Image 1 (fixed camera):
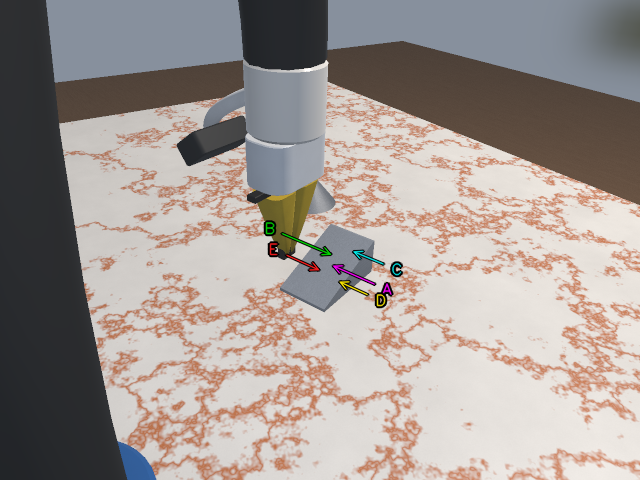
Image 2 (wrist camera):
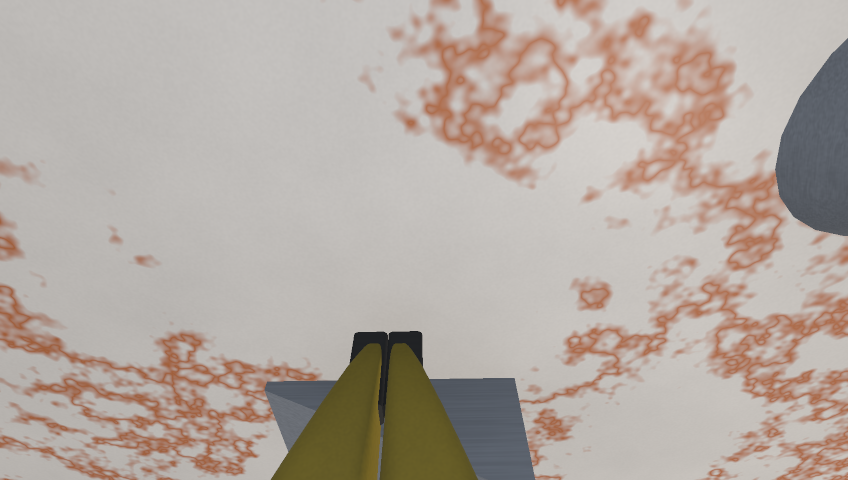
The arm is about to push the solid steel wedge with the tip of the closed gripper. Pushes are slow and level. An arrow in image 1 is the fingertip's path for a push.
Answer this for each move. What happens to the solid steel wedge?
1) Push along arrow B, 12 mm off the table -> It slides, and turns clockwise by about 10° (seen from above).
